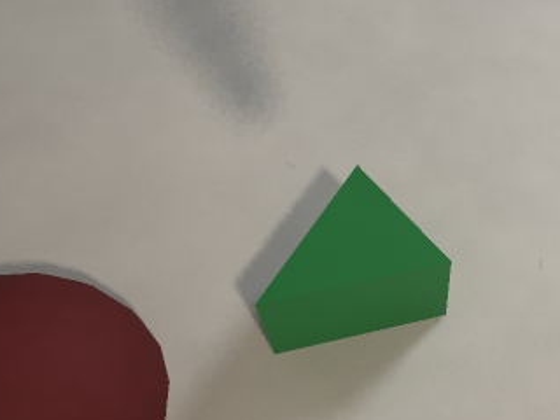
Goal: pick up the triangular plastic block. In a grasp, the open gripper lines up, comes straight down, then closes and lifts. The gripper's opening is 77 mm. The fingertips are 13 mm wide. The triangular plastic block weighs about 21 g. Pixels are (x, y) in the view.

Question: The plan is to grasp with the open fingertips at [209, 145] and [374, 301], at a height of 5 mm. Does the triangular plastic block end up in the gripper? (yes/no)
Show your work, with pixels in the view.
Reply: Way in: a finger hits the triangular plastic block at [352, 271].
Answer: no
